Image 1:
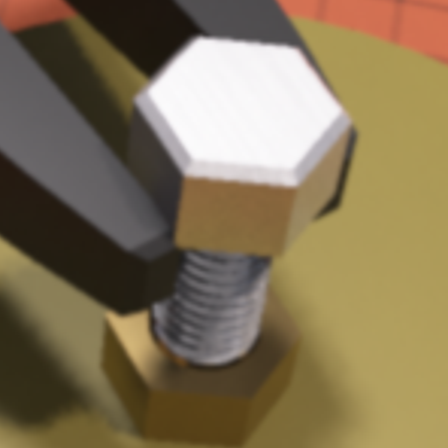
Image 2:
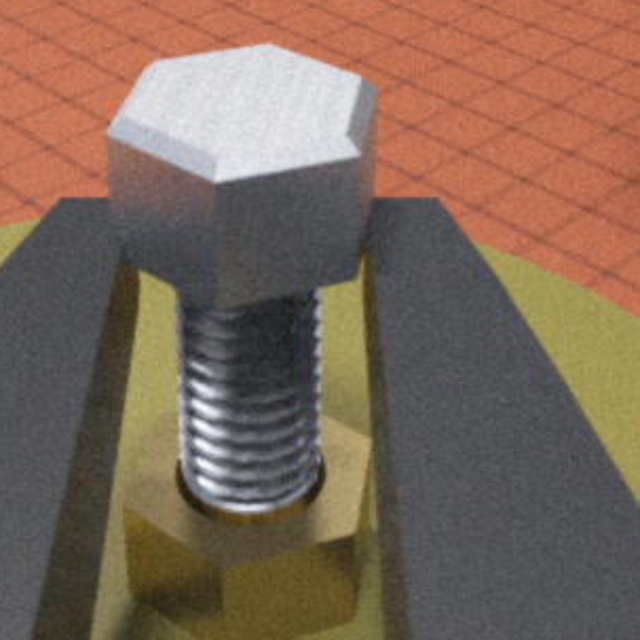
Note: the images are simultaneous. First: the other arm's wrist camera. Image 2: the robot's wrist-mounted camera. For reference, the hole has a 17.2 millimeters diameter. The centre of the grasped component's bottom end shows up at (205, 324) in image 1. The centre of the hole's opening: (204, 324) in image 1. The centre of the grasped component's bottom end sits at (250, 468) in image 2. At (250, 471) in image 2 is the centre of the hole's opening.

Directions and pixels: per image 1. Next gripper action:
It's lined up and straight, so guide it straight in.
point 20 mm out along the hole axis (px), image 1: (219, 237)
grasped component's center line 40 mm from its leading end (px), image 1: (238, 140)
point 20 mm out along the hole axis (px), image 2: (248, 325)
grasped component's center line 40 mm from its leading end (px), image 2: (246, 159)
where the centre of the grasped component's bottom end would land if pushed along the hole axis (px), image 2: (250, 469)
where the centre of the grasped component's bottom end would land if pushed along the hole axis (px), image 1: (205, 325)

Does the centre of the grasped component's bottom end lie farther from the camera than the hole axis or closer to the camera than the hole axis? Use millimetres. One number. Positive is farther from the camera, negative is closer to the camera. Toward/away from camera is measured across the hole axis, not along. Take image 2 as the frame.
0.3
